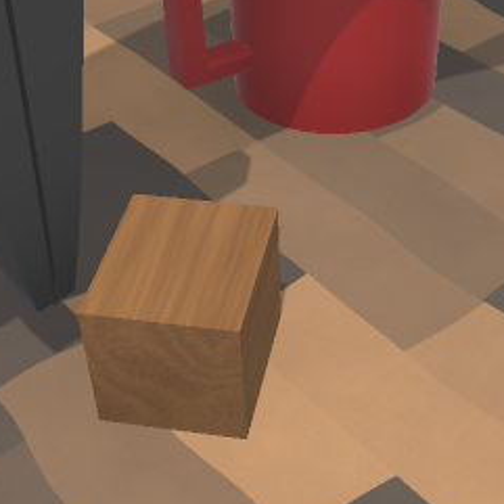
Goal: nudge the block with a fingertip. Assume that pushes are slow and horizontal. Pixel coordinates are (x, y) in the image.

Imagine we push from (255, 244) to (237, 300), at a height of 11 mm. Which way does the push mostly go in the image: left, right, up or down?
down

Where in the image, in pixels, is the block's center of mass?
(188, 313)

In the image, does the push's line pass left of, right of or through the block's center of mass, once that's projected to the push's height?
Right of it

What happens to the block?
It slides, and turns clockwise by about 20° (seen from above).
